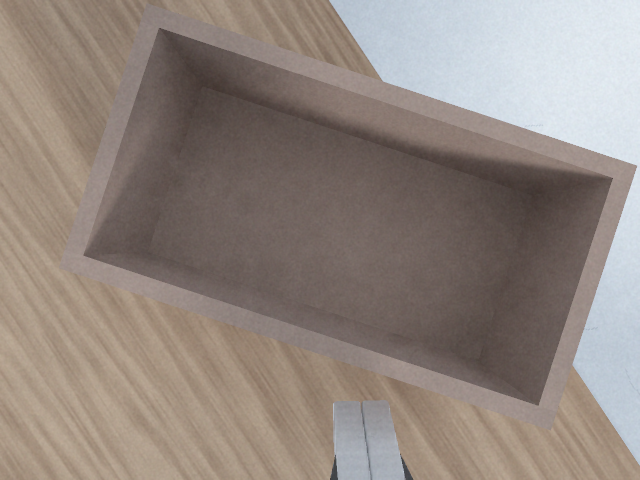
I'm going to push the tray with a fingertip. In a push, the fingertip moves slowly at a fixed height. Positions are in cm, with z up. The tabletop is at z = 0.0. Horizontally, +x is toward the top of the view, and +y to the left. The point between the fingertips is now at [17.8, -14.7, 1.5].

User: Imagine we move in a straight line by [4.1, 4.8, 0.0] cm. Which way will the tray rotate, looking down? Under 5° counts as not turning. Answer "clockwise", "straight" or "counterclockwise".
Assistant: clockwise
